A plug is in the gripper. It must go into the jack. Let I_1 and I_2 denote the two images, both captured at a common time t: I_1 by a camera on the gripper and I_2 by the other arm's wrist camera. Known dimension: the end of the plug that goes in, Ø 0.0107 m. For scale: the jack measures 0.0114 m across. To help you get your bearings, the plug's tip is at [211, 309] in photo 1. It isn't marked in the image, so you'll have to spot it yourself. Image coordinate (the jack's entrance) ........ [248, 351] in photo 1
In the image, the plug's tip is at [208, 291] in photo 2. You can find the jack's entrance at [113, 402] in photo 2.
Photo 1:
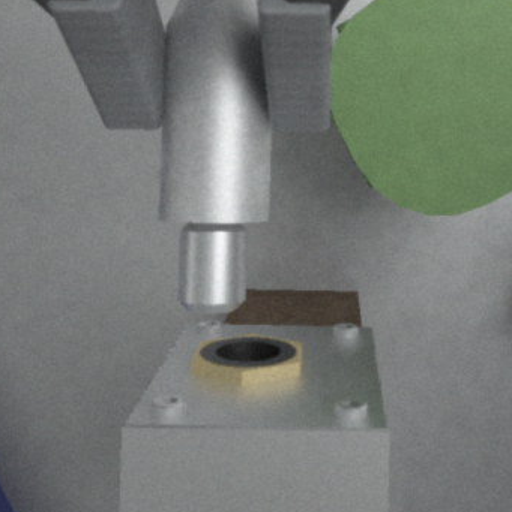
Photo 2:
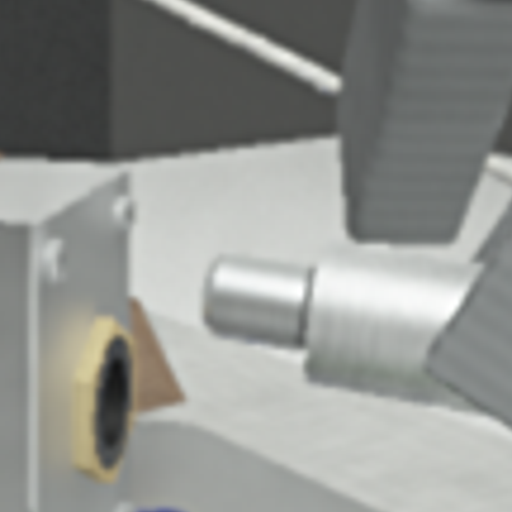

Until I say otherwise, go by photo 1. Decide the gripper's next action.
Tilt the plug's back end 5.9° toward the camera, pivoting on its leading end. Shift the plug 6.3 mm right and 13.0 mm away from the camera. Then push it straight in.

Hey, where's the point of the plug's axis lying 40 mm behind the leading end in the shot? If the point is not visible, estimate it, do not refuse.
[219, 59]

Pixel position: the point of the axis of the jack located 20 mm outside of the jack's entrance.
[251, 236]

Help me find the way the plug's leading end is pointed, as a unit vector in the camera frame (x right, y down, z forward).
[-0.01, 0.99, -0.12]

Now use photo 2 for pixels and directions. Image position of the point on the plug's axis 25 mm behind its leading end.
[409, 327]

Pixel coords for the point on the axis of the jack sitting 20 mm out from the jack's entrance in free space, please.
[272, 417]

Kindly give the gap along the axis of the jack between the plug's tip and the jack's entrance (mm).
10.7 mm

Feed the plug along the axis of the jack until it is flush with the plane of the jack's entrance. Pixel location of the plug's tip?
[125, 285]

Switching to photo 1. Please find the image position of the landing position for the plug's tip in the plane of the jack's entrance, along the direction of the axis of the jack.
[209, 377]
